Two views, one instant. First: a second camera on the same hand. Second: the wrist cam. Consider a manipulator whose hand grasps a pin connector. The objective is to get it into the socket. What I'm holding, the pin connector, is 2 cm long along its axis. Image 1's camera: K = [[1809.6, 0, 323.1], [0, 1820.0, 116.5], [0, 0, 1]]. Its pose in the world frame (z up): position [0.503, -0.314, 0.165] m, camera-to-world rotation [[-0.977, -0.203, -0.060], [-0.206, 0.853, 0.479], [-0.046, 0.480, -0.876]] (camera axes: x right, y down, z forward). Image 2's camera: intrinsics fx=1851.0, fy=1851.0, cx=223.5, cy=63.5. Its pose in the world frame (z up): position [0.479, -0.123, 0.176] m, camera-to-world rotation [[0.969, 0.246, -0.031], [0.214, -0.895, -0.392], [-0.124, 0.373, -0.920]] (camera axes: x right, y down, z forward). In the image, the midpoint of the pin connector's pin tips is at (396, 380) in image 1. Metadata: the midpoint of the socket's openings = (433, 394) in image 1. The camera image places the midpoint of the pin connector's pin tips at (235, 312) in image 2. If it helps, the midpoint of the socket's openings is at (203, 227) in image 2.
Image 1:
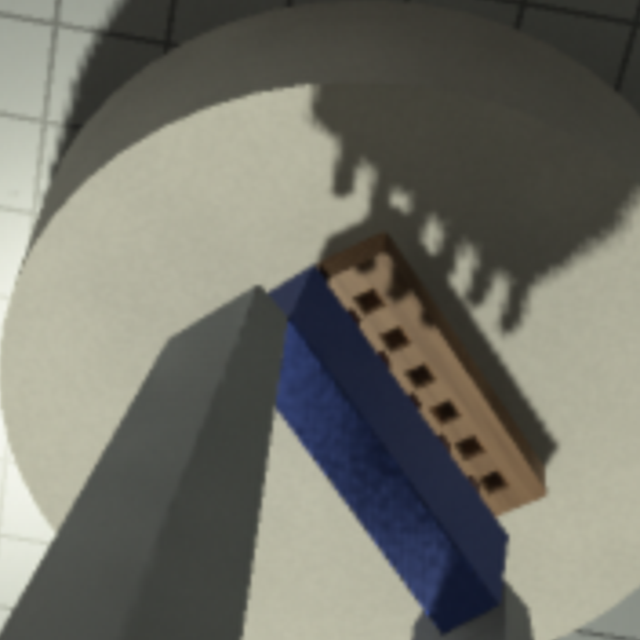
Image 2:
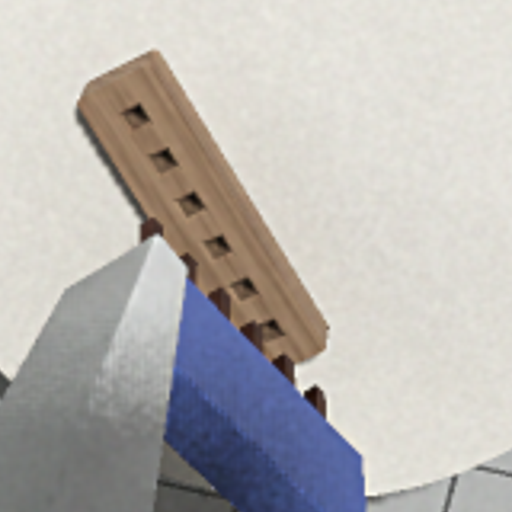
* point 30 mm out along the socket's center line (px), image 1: (435, 611)
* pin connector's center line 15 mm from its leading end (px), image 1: (375, 454)
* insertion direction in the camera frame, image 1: [0.05, -0.48, 0.88]
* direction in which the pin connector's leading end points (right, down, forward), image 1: [0.16, -0.29, 0.94]
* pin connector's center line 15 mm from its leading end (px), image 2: (235, 427)
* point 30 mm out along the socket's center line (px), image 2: (153, 397)
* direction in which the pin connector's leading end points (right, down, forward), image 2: [0.01, -0.55, 0.83]
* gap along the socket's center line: 5.5 mm
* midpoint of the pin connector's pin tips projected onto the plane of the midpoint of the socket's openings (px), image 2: (242, 283)
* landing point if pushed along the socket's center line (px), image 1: (396, 346)
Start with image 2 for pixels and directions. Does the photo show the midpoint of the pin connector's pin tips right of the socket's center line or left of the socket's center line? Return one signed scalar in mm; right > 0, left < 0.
4.9
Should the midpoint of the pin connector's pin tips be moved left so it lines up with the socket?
yes
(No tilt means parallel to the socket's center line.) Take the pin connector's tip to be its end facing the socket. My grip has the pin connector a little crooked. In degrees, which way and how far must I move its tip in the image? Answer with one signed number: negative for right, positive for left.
-9°
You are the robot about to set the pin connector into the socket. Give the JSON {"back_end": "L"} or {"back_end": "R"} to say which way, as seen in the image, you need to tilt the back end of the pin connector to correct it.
{"back_end": "L"}
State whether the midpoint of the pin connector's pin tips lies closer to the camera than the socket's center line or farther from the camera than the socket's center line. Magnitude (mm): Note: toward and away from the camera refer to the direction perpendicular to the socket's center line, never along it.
farther, 4.8 mm
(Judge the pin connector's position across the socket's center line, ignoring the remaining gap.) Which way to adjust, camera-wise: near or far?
Near.
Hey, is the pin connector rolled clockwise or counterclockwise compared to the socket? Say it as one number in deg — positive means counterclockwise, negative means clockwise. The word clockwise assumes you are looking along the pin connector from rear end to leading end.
6
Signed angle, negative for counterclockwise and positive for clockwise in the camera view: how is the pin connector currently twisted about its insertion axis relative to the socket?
-6°
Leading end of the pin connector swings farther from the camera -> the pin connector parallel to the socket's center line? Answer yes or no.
yes
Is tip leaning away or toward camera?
toward
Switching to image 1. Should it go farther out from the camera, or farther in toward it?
Farther out from the camera, 5.8 mm.
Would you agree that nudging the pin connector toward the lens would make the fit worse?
Yes
